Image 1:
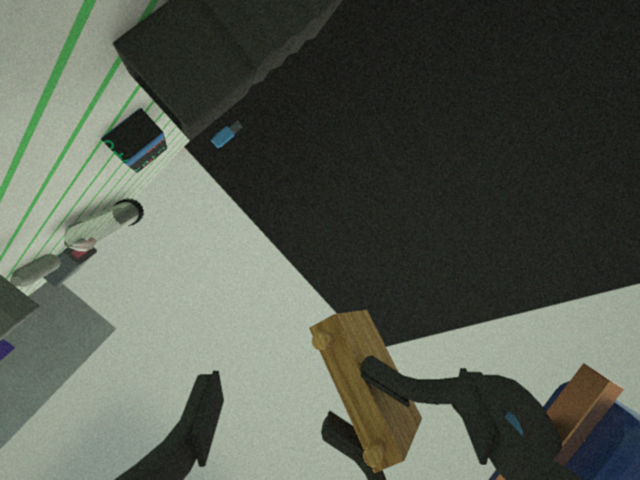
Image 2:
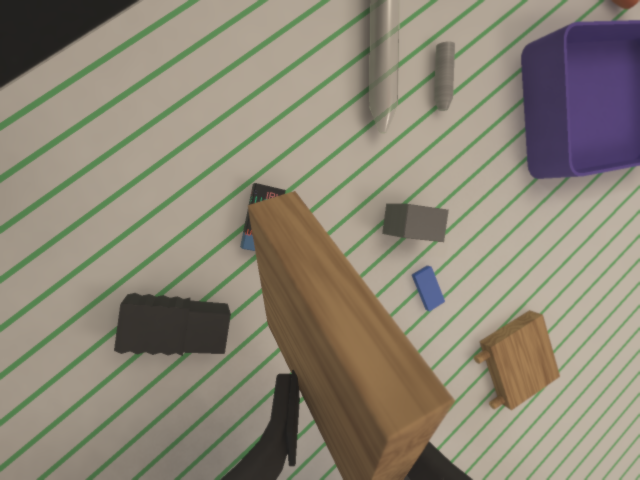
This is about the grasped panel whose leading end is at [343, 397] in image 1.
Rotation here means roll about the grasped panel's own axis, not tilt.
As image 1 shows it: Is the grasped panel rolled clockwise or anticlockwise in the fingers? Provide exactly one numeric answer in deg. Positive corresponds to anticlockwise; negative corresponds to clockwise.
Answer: -27.4

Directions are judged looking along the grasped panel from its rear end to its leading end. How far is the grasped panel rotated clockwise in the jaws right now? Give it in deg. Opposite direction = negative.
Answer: -27.4

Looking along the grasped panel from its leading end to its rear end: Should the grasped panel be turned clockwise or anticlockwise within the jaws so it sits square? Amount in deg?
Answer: 27.4 degrees anticlockwise

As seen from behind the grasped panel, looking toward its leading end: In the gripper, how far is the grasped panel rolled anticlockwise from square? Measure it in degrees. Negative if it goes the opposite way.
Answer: +27.4
